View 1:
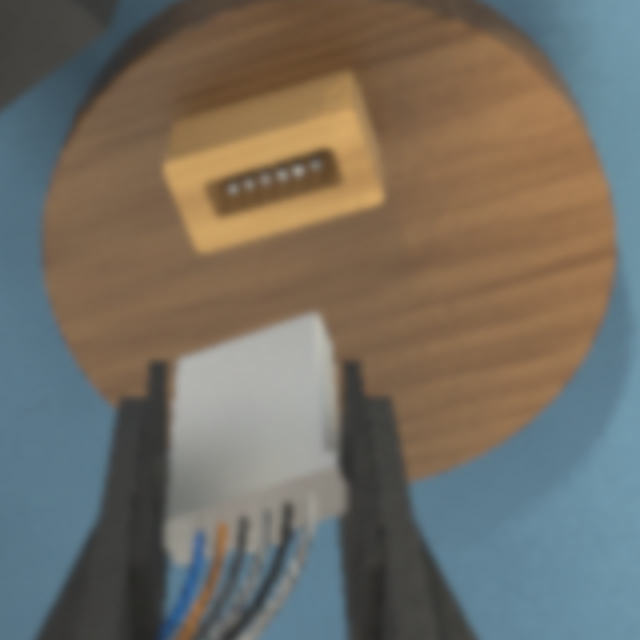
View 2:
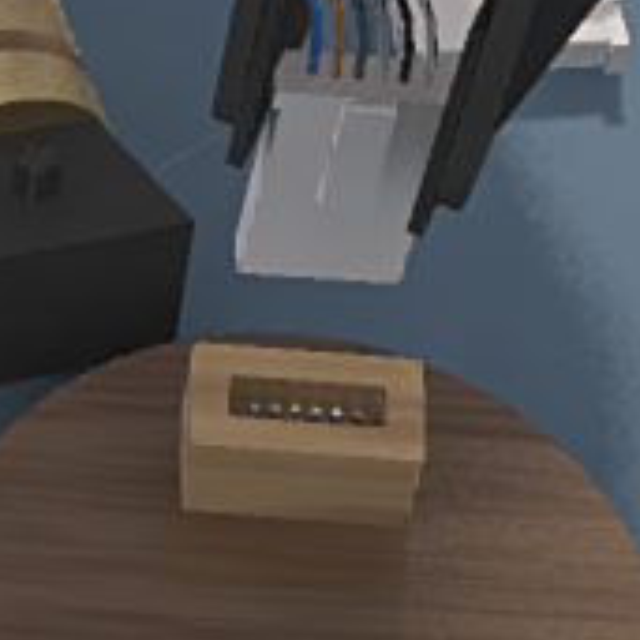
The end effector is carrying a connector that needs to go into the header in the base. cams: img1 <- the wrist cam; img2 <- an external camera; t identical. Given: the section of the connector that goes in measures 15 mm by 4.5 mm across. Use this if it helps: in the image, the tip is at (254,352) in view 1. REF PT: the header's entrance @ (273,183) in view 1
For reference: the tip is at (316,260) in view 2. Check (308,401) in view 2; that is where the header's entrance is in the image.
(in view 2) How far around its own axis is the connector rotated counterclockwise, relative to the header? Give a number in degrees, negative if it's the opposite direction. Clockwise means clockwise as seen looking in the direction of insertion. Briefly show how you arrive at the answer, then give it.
Across its tip, its midline runs from (235,255) to (397,266)
Matched to the header, that would run from (235,252) to (397,269)
So it's rolled about 3° counterclockwise
So: +3
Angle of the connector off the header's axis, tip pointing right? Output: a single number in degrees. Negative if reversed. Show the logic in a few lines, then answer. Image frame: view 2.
Tip at (316,260)
20 mm back along its center line: (357,119)
If it were straight, that would be at (345,118)
The difference has a component of 11.6 px right
At about 11.5 px/mm, that's 11.6 / 11.5 = 1.0 mm
Its back end leans asin(1.0 / 20) = 3° that way, so its tip points left
So: -3
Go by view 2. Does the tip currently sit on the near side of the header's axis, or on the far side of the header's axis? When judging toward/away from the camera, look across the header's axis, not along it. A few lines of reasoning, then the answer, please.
View 2: tip at (316,260), header at (308,401)
View 1: tip at (254,352), header at (273,183)
Let g be the gap along the axis, d the offset away from view 2's camera, and s the offset to the right in view 2
s ≈ -1.8 mm
In view 2 it looks 12.7 mm out along the axis: 0.61 g + 0.79 d = 12.7
In view 1 it looks 17.0 mm out along the axis: 0.46 g - 0.87 d - 0.2 s = 17.0
Solving: g = 27.1 mm, d = -4.8 mm
So: Near side
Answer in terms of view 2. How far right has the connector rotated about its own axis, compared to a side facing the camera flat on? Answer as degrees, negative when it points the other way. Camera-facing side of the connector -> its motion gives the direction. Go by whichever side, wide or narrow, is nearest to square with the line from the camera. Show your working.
Across its tip, its midline runs from (235,255) to (397,266)
Square to the camera, that would run from (237,238) to (396,283)
So it's rolled about 16° right
So: +16
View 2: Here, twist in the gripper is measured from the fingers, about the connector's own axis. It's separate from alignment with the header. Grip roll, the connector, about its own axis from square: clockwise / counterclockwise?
Counterclockwise
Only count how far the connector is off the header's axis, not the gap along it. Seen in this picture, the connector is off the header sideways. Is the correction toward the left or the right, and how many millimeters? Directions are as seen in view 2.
Toward the right, 1.8 mm
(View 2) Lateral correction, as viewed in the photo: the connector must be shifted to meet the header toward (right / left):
Right
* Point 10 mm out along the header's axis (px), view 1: (270,225)
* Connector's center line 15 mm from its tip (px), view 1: (254,442)
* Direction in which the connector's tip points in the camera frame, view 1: [0.00, -0.47, 0.88]
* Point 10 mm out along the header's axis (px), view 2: (320,339)
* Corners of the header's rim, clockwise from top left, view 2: (228,374), (386,386), (387,428), (228,416)
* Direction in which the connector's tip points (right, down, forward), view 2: [-0.11, 0.62, 0.78]
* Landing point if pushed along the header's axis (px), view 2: (281,435)
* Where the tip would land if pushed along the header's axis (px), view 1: (264,221)
